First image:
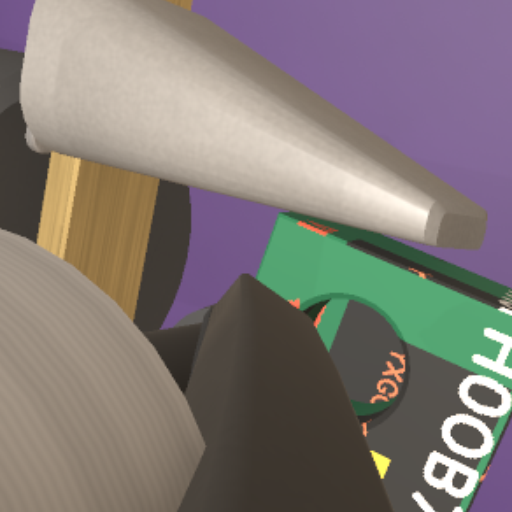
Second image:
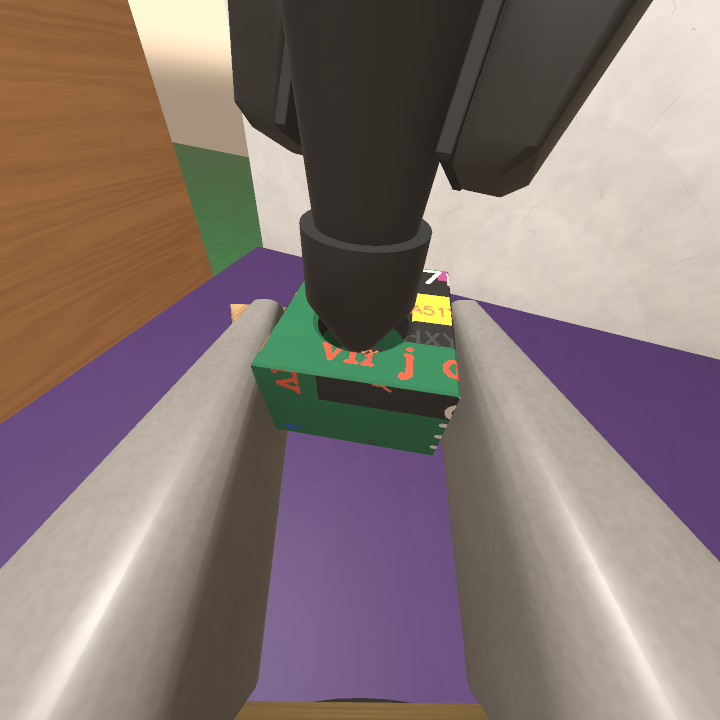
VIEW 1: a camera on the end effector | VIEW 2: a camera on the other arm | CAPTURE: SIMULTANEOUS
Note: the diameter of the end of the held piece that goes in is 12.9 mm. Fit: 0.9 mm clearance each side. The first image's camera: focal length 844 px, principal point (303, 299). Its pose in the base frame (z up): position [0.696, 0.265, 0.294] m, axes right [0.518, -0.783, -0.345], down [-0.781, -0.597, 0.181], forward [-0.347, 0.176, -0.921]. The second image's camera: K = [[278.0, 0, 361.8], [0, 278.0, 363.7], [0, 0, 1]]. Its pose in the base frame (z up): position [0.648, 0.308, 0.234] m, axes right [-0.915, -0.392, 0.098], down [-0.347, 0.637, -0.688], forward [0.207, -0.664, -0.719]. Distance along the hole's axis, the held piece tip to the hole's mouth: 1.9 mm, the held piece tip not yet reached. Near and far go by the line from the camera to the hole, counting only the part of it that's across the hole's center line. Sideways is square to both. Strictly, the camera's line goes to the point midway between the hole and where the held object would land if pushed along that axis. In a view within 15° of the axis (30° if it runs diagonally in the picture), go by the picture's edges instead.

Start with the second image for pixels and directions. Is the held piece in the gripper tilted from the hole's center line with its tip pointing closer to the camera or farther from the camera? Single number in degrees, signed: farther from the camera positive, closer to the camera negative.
0

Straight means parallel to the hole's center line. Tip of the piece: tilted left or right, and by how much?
Left by 2°

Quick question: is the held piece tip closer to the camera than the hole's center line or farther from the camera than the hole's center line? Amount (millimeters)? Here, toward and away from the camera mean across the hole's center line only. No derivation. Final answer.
Closer, 7 mm

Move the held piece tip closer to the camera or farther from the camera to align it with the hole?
Farther
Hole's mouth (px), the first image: (339, 364)
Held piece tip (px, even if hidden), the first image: (276, 342)
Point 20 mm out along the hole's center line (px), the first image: (274, 407)
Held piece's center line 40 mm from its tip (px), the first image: (61, 459)
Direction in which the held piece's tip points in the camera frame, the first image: [0.34, -0.15, 0.93]
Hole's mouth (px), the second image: (363, 318)
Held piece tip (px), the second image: (357, 338)
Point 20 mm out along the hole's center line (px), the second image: (371, 166)
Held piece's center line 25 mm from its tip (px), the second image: (377, 72)
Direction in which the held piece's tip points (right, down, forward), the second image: [-0.07, 0.69, 0.72]
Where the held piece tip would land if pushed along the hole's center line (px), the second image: (357, 349)
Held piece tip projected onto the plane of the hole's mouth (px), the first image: (282, 339)

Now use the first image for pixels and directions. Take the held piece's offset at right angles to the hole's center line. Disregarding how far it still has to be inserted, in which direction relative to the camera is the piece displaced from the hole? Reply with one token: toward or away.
away

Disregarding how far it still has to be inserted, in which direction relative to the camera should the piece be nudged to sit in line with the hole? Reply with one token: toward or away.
toward

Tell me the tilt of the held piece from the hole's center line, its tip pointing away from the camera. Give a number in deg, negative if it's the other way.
-1

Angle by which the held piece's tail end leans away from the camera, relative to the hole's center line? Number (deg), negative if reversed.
1
